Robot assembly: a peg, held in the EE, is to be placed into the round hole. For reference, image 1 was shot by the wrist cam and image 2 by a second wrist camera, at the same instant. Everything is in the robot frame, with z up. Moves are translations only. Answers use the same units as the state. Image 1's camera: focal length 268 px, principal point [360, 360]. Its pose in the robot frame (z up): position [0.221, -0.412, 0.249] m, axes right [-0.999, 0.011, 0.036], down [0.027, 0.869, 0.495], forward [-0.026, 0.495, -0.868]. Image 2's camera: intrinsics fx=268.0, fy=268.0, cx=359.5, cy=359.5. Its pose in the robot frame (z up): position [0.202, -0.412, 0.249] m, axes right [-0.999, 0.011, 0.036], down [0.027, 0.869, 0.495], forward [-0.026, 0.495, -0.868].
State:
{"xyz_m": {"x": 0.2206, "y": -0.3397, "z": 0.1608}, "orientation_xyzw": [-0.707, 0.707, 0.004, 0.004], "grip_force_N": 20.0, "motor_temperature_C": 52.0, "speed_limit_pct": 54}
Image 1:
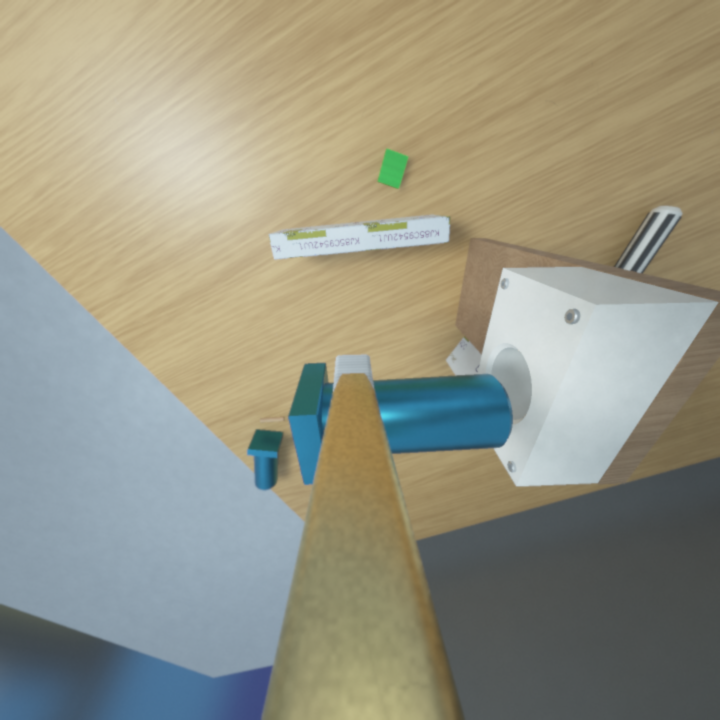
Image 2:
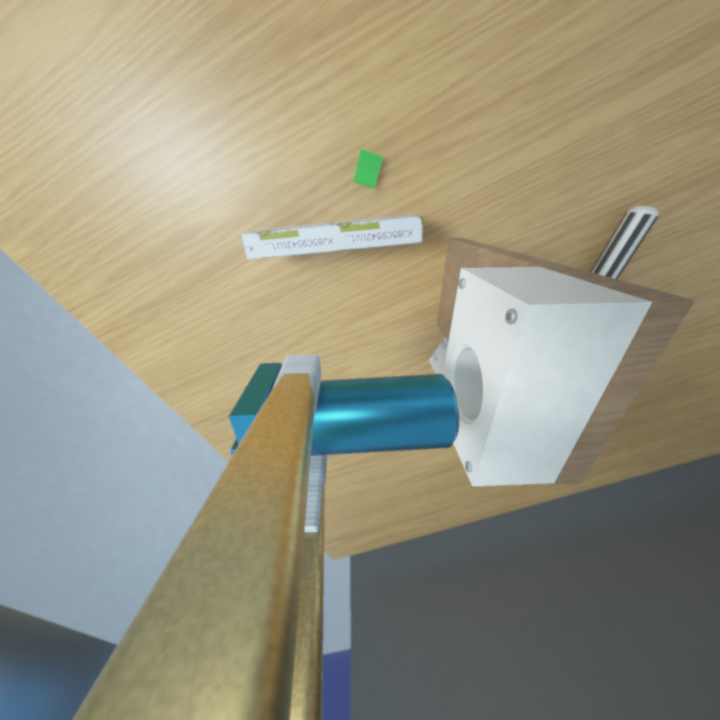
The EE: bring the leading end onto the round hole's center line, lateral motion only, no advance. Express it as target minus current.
{"x": 0.0000, "y": -0.0005, "z": -0.0168}
